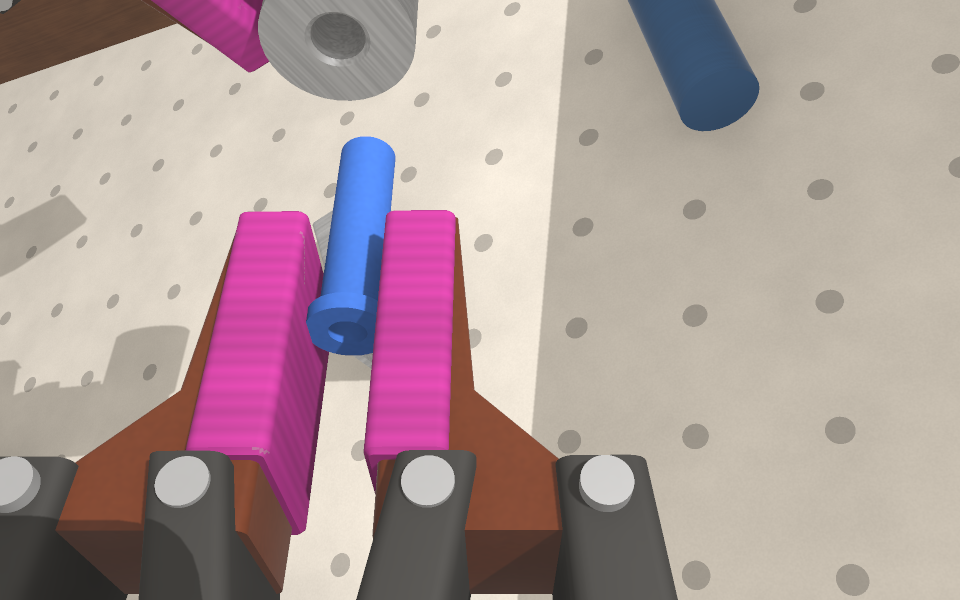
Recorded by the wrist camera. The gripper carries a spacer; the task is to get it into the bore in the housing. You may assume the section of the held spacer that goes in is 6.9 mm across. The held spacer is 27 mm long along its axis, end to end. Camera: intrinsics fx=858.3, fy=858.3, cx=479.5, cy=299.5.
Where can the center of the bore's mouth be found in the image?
(337, 40)
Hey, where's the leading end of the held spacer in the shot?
(368, 156)
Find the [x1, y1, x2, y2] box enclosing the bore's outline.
[309, 16, 365, 62]
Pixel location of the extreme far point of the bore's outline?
(335, 62)
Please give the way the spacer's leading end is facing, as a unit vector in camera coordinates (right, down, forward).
[0.01, -0.80, 0.59]
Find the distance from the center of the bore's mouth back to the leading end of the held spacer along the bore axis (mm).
23.9
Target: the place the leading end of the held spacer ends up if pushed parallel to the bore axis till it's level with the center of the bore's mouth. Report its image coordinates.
(380, 40)
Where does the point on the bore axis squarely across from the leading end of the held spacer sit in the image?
(320, 156)
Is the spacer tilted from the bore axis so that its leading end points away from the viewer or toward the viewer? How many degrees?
0°
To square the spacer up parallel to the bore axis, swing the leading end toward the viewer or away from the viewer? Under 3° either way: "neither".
neither
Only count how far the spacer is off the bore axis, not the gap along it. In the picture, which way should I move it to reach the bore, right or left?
left
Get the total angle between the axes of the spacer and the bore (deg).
1
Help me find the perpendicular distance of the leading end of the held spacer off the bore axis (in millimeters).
6.1
